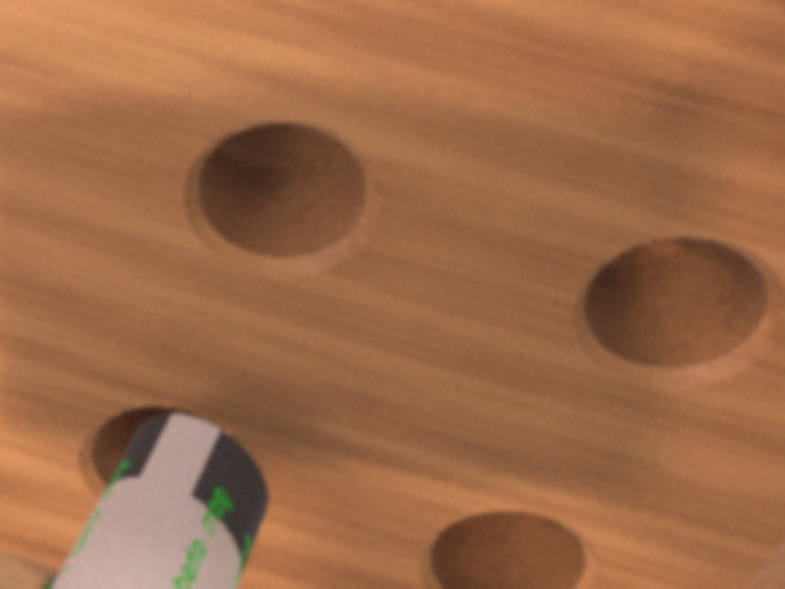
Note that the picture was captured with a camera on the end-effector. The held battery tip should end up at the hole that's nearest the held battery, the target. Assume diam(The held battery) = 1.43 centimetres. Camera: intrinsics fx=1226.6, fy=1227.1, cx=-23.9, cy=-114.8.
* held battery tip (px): (199, 471)
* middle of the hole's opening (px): (163, 469)
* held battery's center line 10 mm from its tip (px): (163, 549)
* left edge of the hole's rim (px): (90, 463)
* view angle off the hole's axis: 49 degrees
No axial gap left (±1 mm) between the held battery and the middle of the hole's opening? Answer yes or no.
no
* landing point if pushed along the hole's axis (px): (198, 397)
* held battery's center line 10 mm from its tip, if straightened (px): (201, 562)
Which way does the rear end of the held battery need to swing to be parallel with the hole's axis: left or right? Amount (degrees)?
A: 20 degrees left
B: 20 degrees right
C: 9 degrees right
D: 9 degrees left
B
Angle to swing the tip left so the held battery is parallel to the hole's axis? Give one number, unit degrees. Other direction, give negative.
20
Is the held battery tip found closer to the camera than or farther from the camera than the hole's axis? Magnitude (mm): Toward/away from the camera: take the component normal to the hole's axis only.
closer, 11.0 mm
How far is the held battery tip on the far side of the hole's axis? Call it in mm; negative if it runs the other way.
-11.0
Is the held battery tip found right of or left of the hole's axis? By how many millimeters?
right, 3.7 mm
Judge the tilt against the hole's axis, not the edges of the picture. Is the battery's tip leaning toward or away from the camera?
It's leaning away from the camera.
